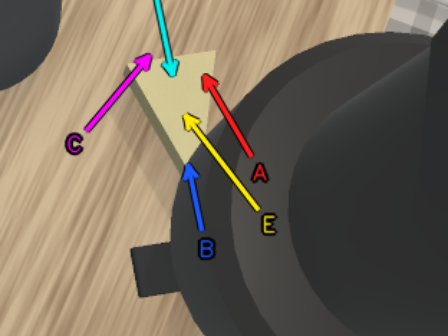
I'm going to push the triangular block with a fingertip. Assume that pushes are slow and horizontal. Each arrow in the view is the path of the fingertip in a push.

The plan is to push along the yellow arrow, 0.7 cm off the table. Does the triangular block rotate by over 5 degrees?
Yes
